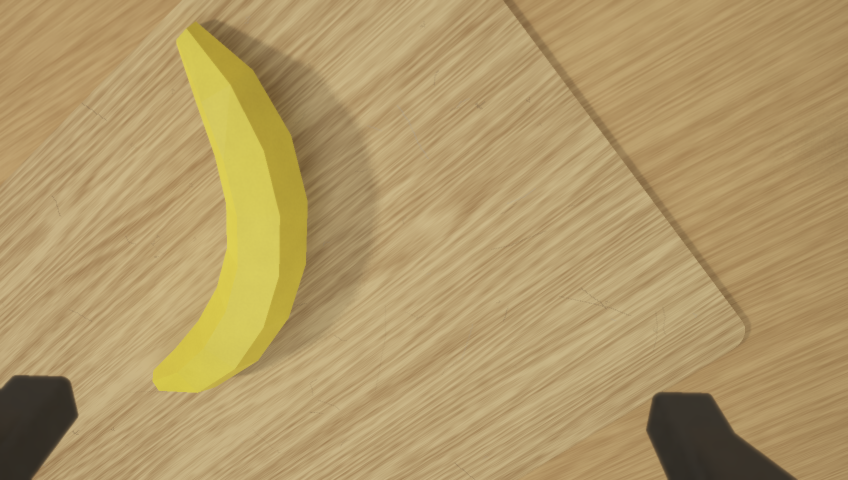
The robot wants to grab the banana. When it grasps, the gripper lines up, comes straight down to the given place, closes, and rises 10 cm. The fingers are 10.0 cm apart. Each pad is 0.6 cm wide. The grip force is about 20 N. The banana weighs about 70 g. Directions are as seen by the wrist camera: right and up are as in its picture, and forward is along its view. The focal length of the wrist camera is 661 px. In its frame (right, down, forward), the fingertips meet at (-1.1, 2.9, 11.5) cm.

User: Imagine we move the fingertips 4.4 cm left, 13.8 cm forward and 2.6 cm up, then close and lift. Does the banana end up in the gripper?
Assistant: Yes

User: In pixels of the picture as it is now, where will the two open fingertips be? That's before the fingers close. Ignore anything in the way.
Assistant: (150, 243) and (411, 250)

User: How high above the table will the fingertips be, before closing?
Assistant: 1.0 cm
